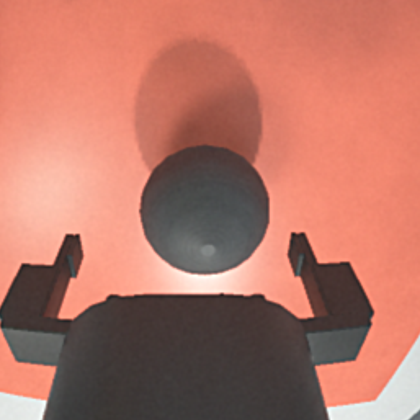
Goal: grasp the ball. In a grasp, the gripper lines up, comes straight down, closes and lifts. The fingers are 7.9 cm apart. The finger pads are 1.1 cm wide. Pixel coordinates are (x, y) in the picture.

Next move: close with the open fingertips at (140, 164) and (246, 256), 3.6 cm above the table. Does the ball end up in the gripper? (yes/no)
yes
